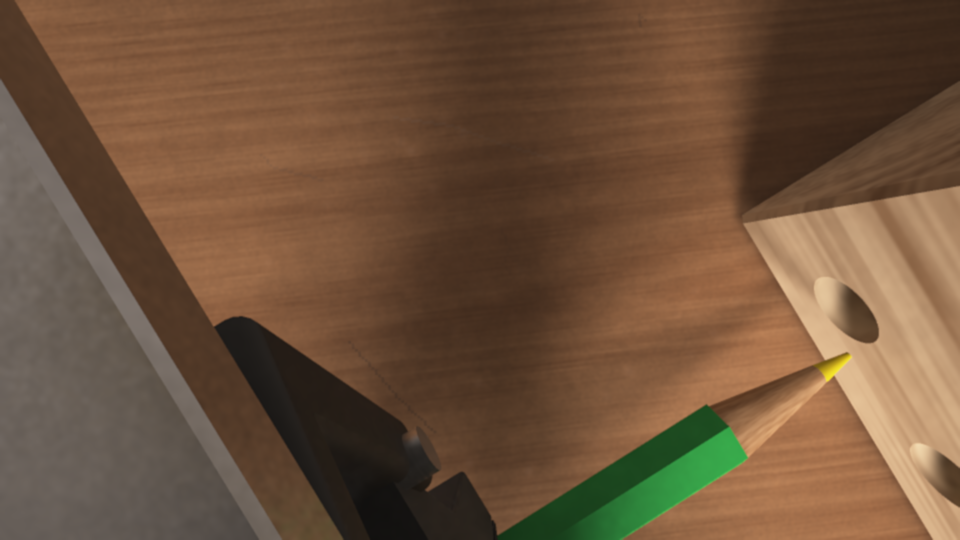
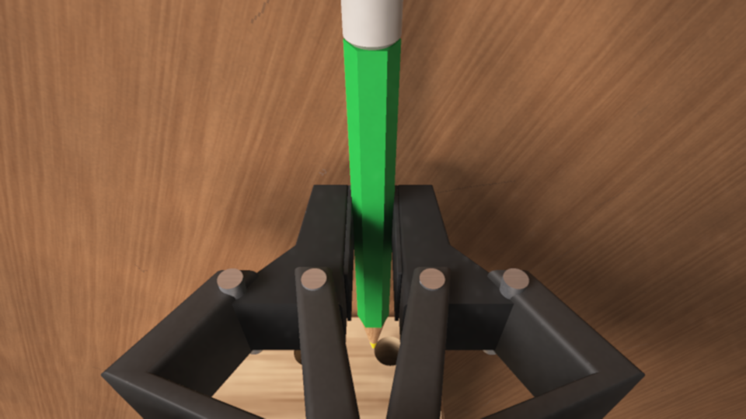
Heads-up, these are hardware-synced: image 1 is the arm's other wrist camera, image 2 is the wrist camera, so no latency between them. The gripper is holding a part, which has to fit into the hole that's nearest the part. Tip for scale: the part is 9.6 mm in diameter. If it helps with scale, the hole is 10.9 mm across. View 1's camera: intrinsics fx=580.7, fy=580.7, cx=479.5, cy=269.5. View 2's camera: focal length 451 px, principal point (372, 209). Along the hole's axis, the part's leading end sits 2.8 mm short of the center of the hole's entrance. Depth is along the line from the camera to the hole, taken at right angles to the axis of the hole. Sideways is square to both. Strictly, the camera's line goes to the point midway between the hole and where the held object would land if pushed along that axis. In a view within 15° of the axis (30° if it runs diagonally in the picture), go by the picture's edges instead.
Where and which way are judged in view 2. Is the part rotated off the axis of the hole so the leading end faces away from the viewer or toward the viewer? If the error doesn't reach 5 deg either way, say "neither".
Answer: neither
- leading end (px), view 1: (848, 355)
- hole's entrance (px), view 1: (844, 310)
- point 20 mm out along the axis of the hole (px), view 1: (724, 385)
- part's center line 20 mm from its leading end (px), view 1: (728, 430)
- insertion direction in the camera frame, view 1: [0.85, -0.52, 0.03]
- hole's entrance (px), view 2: (389, 350)
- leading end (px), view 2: (373, 347)
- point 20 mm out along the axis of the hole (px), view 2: (391, 320)
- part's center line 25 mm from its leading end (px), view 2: (373, 308)
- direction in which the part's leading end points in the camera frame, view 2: [0.00, 0.69, 0.73]
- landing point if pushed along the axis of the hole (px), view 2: (373, 350)
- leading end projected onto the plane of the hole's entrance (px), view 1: (865, 344)
